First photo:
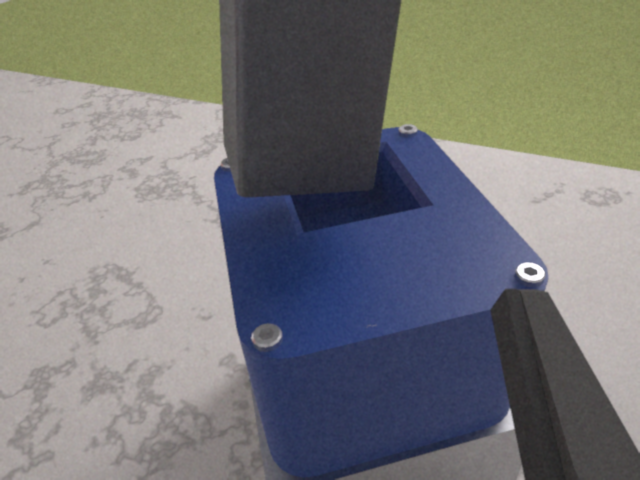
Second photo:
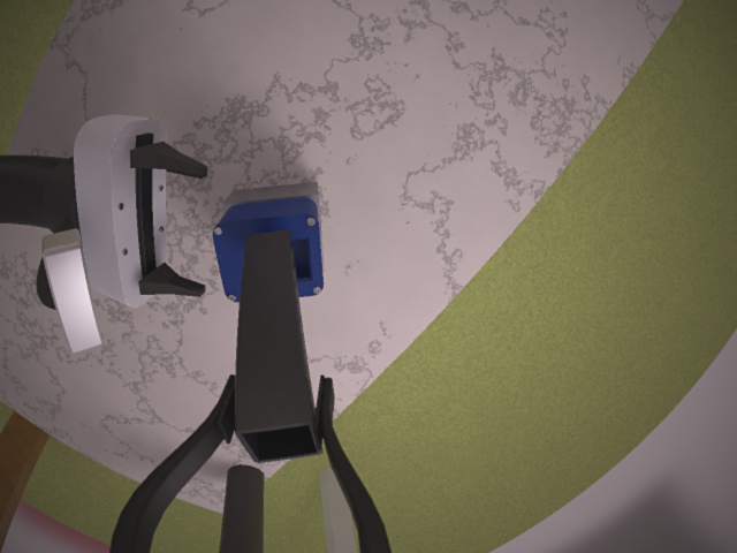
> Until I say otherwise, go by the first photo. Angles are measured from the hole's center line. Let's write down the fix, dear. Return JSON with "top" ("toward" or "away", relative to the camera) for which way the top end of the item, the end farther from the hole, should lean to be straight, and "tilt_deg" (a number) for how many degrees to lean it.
{"top": "toward", "tilt_deg": 6}

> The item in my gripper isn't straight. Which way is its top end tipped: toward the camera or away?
Away from the camera.

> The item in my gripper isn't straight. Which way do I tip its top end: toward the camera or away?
Toward the camera.

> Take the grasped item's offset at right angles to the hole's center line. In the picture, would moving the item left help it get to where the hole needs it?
No

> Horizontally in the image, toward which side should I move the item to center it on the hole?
The right.

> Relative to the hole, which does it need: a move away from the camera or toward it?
away

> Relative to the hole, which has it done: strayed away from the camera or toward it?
toward

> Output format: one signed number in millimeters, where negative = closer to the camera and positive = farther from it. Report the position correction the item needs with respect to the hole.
11.7

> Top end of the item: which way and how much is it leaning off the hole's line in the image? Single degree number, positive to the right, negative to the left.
9°

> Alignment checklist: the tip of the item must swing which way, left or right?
right

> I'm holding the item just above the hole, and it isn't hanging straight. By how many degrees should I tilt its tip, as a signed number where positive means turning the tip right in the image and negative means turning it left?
9°
